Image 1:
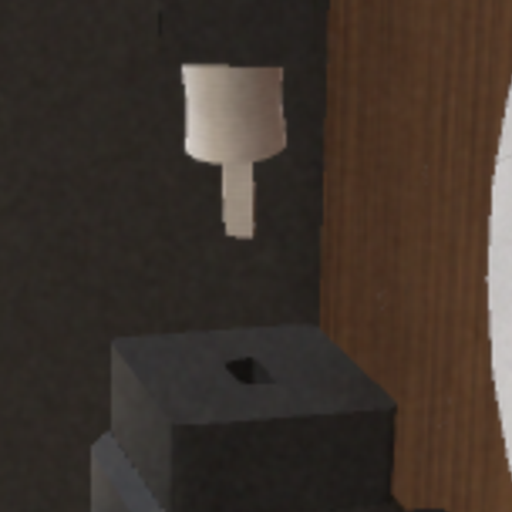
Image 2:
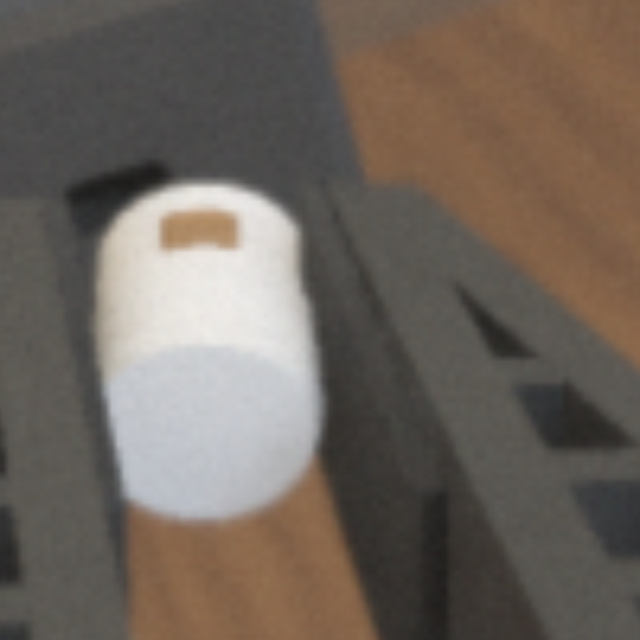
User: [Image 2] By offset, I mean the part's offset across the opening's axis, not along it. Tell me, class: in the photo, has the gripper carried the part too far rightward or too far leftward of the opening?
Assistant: It has carried it too far rightward.
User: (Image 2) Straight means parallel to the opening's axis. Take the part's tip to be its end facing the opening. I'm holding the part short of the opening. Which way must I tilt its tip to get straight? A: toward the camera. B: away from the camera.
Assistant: A
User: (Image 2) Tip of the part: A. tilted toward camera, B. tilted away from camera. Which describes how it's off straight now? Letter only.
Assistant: B
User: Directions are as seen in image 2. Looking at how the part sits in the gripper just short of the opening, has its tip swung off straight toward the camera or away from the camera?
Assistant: Its tip has swung 5° away from the camera.
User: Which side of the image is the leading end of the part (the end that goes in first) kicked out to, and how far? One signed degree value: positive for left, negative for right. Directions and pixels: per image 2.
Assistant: -3°
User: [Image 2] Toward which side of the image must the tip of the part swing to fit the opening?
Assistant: Left
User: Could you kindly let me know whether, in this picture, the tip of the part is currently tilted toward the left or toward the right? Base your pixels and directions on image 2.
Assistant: The tip is tilted toward the right.
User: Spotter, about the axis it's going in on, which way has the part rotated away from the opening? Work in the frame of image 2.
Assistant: Clockwise
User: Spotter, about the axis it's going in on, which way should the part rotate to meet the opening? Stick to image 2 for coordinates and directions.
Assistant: Counterclockwise
